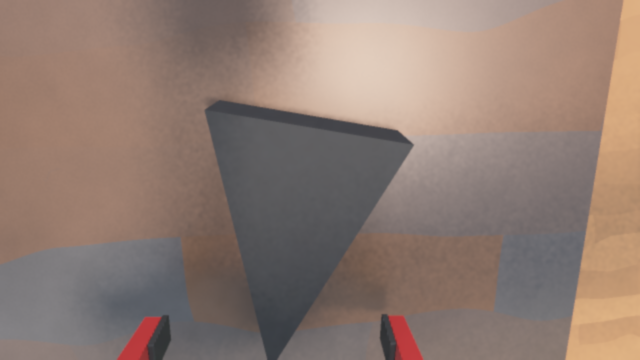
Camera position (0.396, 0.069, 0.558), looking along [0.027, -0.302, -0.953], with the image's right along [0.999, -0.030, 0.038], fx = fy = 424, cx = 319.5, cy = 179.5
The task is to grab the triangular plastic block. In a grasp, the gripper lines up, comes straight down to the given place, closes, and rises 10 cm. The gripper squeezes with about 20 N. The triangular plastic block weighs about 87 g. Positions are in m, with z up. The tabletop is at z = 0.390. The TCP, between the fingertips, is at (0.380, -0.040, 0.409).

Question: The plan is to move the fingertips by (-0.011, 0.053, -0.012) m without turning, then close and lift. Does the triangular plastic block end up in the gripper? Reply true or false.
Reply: false

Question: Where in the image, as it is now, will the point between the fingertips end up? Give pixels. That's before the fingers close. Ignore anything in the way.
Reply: (242, 195)

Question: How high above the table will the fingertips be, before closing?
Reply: 0.007 m
